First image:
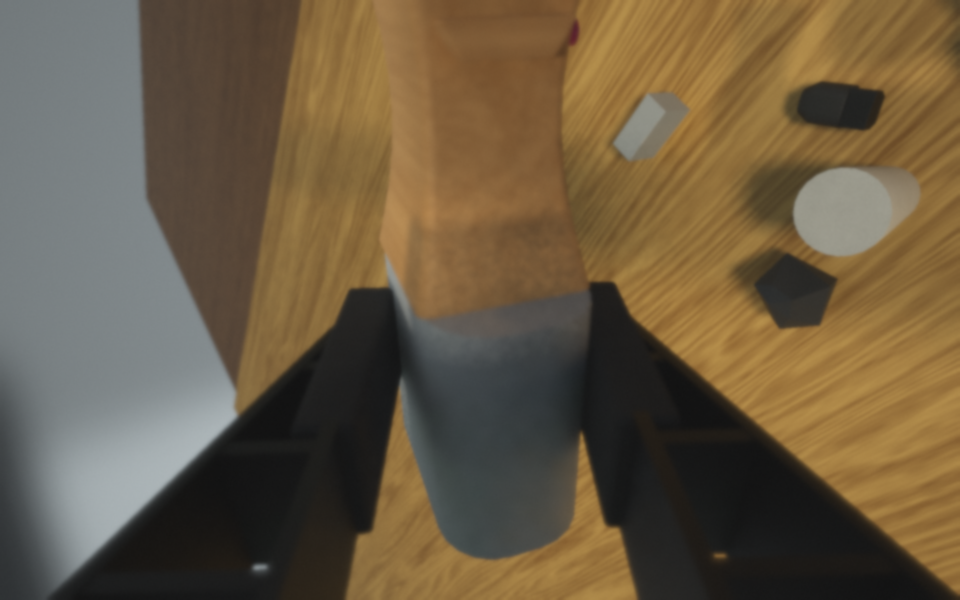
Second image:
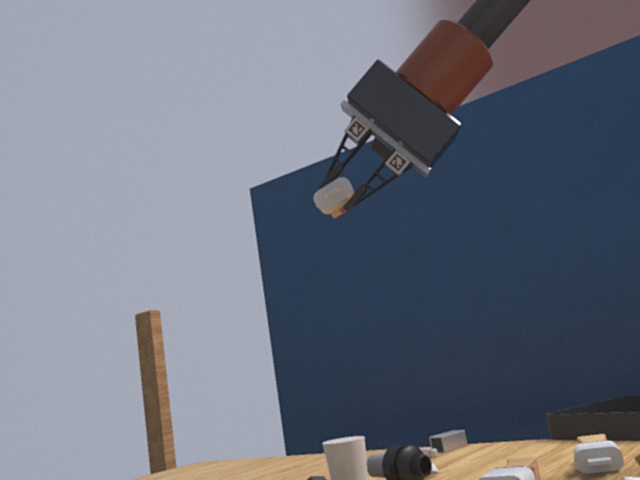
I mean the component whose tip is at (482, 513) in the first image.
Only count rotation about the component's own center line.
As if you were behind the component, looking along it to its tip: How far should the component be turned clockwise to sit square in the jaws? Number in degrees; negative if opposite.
18
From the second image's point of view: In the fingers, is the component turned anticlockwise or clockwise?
clockwise
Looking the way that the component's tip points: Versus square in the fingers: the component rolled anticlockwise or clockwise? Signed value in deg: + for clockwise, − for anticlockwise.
-18
